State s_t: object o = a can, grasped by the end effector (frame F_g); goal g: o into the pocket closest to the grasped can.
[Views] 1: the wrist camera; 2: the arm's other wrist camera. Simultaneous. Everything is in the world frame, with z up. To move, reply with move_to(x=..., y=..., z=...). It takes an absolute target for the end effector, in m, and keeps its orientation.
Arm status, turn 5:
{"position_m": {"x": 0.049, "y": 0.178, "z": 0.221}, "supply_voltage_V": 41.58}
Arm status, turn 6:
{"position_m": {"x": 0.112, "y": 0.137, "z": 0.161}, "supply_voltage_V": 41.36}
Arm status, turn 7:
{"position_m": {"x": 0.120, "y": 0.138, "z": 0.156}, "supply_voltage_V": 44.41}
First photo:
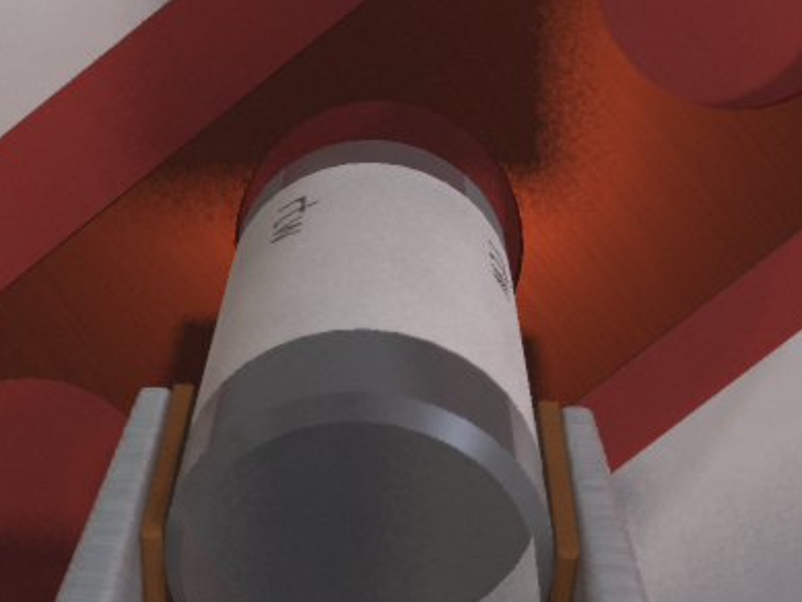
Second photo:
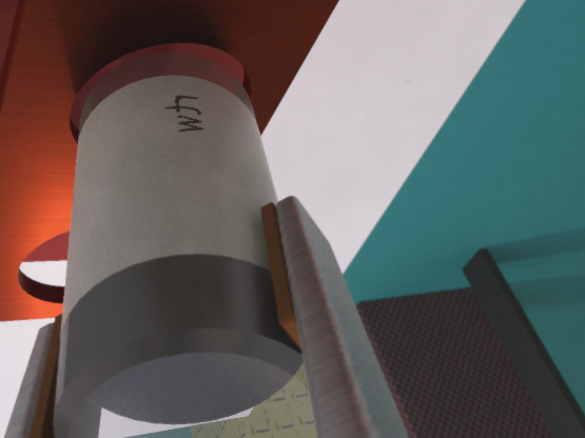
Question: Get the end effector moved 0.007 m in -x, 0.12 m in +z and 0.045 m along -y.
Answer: move_to(x=0.113, y=0.093, z=0.276)

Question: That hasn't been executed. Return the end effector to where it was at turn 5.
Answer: move_to(x=0.049, y=0.178, z=0.221)

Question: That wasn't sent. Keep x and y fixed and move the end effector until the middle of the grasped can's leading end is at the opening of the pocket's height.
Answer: move_to(x=0.120, y=0.138, z=0.151)
